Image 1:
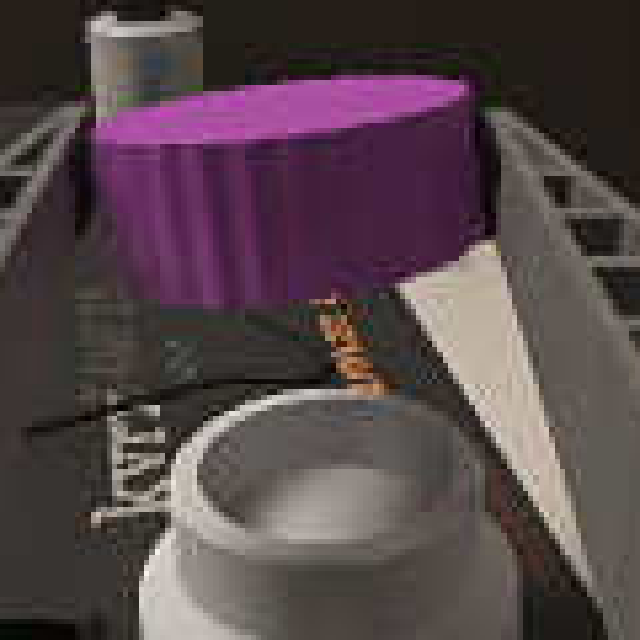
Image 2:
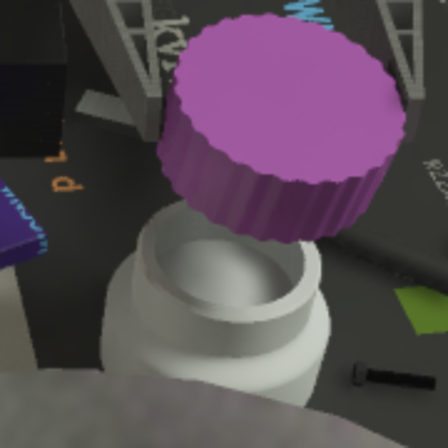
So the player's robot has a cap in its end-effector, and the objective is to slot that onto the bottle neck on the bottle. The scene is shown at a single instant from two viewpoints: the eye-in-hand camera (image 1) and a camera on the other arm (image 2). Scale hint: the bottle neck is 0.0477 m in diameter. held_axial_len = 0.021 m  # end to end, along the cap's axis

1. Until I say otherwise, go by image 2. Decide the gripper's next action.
Tilt the cap's tail end 6° left and 7° farther from the camera, pivoting on its lower end. Move the cap 3.6 mm left and 1.9 mm farther from the camera. Then push it straight on.
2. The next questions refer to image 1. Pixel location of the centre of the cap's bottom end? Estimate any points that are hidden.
(297, 248)
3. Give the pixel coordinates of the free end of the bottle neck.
(326, 463)
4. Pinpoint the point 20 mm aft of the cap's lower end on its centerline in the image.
(280, 111)
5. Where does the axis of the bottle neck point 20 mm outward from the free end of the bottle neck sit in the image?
(322, 346)
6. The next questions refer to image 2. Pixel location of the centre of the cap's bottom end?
(265, 156)
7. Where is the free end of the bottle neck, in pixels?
(229, 253)
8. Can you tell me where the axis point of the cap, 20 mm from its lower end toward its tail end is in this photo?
(289, 96)
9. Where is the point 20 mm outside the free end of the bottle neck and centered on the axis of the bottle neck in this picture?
(242, 194)
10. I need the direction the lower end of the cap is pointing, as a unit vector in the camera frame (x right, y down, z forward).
[-0.11, 0.59, 0.80]
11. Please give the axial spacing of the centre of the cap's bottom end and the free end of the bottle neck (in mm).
34.4 mm
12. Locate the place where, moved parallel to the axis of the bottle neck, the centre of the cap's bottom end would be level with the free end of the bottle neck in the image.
(242, 260)
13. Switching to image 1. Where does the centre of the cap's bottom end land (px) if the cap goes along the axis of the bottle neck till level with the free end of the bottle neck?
(306, 454)
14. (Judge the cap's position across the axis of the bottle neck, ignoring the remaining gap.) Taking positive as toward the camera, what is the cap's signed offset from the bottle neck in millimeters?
-2.7 mm
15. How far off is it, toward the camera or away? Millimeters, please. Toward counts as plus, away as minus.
-2.7 mm
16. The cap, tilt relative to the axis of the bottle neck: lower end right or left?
Right
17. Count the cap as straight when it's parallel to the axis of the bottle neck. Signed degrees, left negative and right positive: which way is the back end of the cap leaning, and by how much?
-5°
